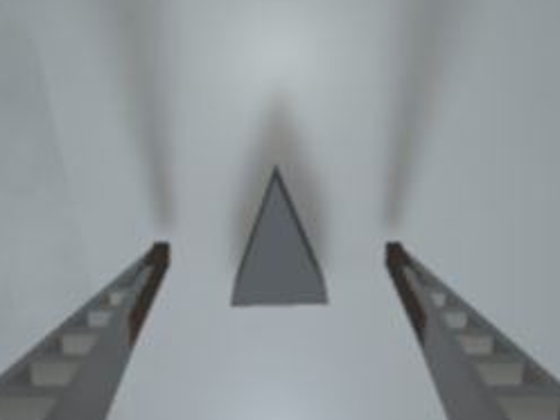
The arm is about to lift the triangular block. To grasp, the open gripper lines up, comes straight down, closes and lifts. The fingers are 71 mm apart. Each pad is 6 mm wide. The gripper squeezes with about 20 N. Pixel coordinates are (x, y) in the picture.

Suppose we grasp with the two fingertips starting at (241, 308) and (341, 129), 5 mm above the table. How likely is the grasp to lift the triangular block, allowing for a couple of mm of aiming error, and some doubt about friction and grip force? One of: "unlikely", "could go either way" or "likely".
could go either way
